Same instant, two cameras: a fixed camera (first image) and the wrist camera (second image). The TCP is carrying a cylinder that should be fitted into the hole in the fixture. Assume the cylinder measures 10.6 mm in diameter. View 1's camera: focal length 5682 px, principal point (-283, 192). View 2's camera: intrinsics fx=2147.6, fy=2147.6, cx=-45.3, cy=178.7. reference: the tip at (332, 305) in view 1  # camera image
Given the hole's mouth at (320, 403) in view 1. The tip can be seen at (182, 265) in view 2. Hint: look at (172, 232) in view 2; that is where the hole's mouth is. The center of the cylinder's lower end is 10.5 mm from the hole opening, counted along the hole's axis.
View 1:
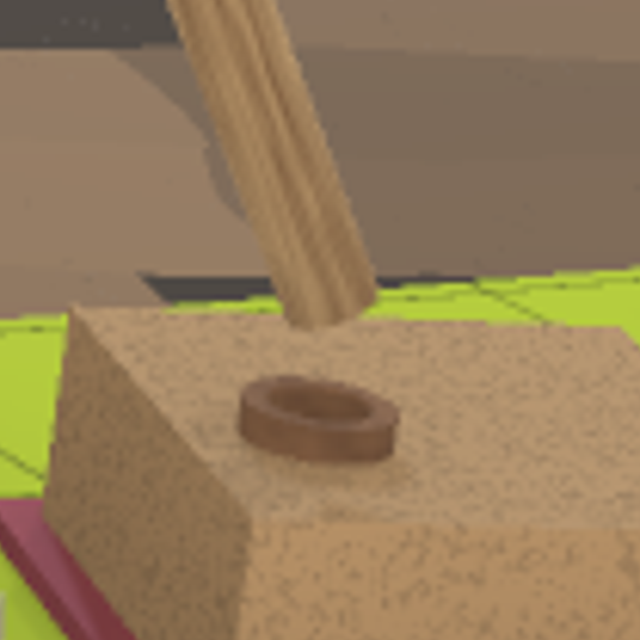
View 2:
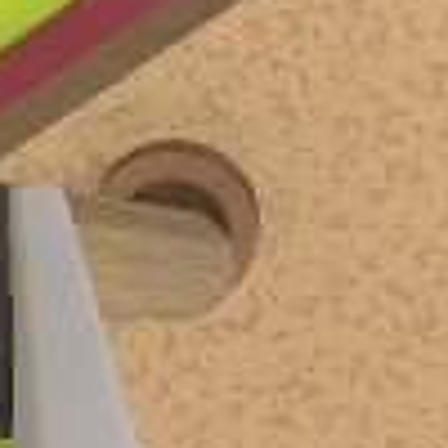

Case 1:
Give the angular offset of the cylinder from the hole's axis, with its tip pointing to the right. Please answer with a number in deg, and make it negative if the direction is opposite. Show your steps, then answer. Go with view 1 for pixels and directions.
Tip at (332, 305)
30 mm back along its center line: (243, 62)
If it were straight, that would be at (373, 38)
The difference has a component of 124.5 px to the left
At about 9.48 px/mm, that's 124.5 / 9.48 = 13.1 mm
Its back end leans asin(13.1 / 30) = 26° that way, so its tip points to the right
Answer: 26
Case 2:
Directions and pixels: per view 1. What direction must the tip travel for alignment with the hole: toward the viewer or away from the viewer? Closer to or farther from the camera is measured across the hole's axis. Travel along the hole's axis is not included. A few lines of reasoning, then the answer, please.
View 1: tip at (332, 305), hole at (320, 403)
View 2: tip at (182, 265), hole at (172, 232)
Let g be the gap along the axis, d the offset away from view 1's camera, and s the offset to the right in view 1
s ≈ -0.3 mm
In view 1 it looks 10.6 mm out along the axis: 0.95 g + 0.31 d = 10.6
In view 2 it looks 1.6 mm across the axis (right is positive): 0.89 d + 0.45 s = 1.6
Solving: g = 10.5 mm, d = 1.9 mm
Answer: Toward
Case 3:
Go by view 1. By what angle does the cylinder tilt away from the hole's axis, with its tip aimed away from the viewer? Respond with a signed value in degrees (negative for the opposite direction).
10
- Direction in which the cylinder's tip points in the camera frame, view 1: [0.35, 0.86, 0.36]
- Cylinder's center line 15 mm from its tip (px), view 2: (126, 259)
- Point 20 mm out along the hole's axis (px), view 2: (153, 310)
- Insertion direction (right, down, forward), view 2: [0.18, -0.34, 0.92]
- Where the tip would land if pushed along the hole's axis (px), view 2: (190, 226)
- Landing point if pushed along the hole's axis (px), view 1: (318, 397)
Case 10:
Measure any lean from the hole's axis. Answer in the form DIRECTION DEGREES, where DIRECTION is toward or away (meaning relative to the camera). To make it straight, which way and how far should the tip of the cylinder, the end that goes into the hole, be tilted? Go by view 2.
toward 20
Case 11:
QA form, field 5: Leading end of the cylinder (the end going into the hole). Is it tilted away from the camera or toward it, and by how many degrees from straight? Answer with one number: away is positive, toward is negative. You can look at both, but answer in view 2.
20°
